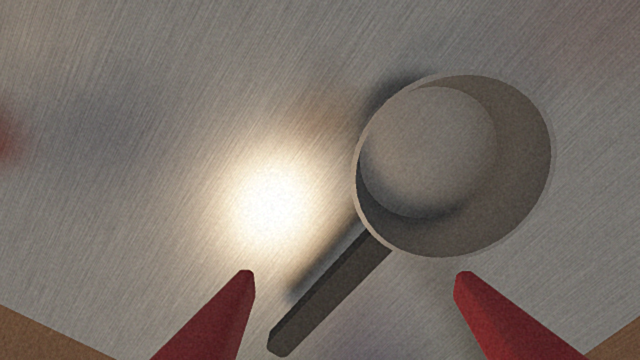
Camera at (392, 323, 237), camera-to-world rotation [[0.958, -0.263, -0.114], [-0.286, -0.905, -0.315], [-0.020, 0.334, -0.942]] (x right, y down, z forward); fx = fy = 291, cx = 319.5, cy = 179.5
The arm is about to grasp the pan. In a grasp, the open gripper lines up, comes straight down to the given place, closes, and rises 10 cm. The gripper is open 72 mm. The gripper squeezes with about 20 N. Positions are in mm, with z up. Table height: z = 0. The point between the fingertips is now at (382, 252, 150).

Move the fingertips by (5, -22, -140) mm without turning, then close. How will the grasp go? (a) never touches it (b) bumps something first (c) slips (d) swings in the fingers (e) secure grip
d

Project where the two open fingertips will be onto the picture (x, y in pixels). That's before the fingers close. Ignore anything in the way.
(308, 191) and (394, 191)

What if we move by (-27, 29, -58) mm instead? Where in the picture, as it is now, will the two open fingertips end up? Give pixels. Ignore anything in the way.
(213, 177) and (349, 177)

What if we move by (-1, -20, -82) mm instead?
(293, 223) and (404, 223)
